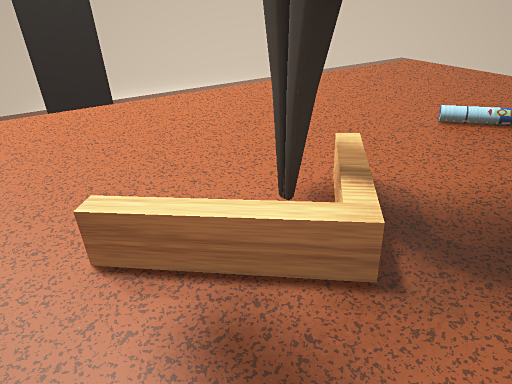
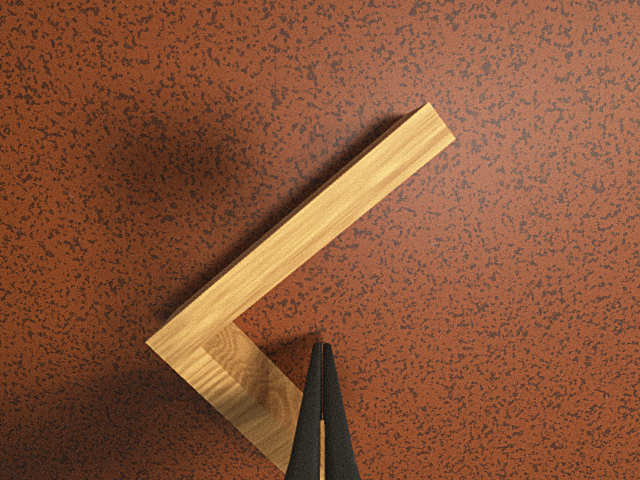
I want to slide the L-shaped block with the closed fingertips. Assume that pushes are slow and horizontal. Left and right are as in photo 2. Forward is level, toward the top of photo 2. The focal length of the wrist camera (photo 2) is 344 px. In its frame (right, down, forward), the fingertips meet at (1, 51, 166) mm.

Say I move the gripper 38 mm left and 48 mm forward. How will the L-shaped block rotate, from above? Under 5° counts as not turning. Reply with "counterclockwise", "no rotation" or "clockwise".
no rotation

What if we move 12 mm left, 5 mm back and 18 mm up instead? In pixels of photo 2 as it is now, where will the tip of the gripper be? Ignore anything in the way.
(295, 377)

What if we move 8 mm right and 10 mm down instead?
(337, 336)

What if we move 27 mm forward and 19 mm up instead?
(322, 310)

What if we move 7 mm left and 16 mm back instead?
(307, 375)
